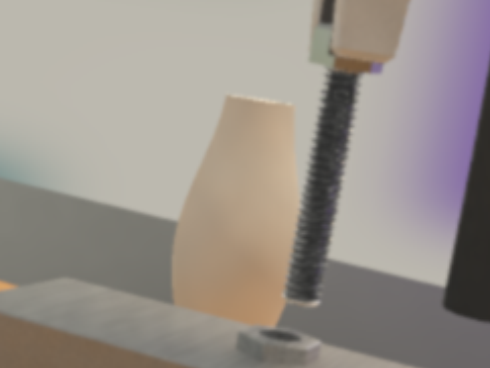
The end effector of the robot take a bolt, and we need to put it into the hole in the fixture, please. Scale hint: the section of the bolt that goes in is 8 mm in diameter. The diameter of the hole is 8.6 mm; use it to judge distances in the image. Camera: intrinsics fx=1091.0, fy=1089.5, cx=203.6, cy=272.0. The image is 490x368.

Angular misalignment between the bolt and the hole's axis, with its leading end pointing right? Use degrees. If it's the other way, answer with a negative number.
-1

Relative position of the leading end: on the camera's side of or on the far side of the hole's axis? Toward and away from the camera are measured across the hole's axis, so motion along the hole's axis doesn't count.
Far side
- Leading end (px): x=300, y=300
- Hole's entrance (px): x=280, y=335
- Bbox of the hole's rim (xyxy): [259, 329, 301, 341]
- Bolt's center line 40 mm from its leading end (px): x=338, y=103
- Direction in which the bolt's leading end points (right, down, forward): [-0.16, 0.95, 0.25]
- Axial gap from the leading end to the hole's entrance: 6.7 mm
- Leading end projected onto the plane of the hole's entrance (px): x=295, y=332
